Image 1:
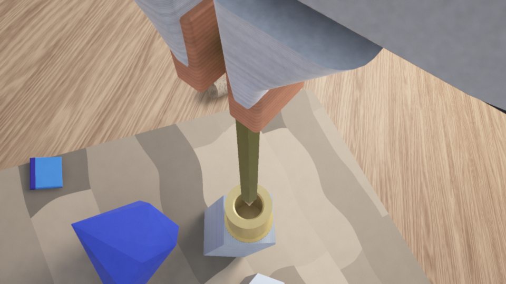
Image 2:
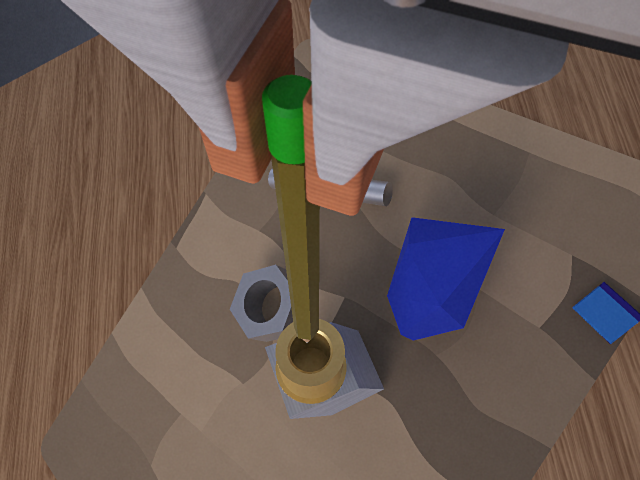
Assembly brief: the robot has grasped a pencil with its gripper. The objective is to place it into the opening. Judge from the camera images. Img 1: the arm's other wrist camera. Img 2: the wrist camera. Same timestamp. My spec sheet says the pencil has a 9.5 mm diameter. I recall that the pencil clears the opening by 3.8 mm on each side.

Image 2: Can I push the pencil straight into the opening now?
Yes. It's lined up and straight, so push it straight in.
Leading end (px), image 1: (249, 204)
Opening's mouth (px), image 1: (248, 204)
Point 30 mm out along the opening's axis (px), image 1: (248, 187)
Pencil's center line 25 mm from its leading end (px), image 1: (249, 189)
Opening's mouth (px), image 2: (310, 350)
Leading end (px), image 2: (307, 341)
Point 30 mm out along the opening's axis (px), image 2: (308, 328)
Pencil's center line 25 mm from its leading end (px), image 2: (305, 321)
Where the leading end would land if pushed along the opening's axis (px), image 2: (307, 346)
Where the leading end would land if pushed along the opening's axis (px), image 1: (249, 208)
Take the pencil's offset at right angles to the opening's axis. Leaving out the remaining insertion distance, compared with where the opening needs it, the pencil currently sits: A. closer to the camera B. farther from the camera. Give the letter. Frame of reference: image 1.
A
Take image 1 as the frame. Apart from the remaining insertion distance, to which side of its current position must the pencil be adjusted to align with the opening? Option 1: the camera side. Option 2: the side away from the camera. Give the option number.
2
